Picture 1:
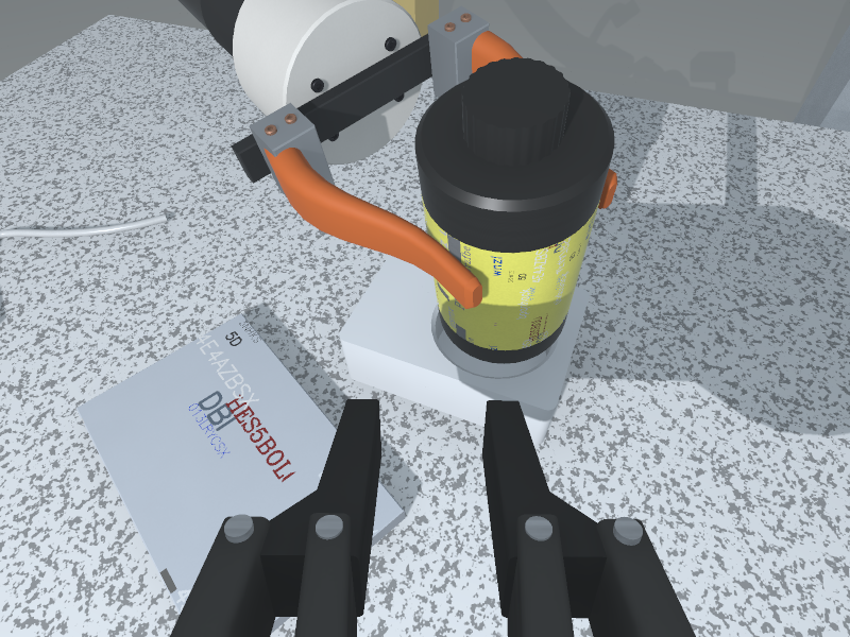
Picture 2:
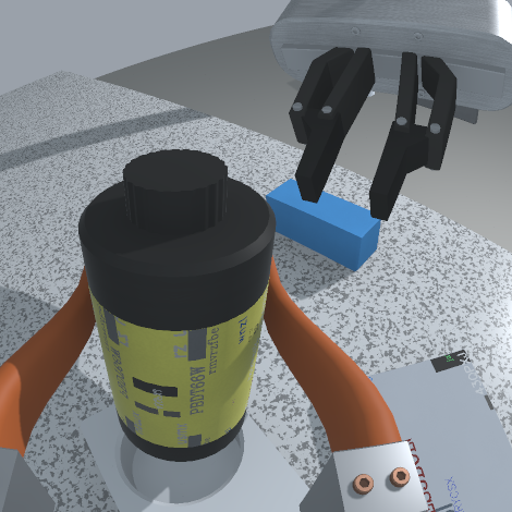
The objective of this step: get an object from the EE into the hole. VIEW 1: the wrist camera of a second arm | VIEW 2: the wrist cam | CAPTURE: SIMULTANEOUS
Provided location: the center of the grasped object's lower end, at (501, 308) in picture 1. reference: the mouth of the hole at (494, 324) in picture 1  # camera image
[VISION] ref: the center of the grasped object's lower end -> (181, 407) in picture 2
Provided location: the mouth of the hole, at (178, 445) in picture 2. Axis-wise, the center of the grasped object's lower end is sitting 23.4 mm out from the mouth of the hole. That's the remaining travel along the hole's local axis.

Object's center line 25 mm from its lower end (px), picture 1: (503, 275)
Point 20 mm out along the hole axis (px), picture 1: (498, 297)
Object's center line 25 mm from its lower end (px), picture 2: (181, 372)
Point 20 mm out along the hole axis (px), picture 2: (170, 427)
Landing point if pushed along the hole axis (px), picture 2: (189, 430)
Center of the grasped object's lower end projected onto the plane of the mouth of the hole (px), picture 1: (497, 339)
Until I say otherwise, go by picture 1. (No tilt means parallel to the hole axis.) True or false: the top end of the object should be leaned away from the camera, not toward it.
True
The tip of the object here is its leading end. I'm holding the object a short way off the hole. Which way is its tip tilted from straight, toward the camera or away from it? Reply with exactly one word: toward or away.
away
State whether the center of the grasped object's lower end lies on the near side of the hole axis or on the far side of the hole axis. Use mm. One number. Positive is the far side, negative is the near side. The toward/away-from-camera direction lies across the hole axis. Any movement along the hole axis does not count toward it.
-9
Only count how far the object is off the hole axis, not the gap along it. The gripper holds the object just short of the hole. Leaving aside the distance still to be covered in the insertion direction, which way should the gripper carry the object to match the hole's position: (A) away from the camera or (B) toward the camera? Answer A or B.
A
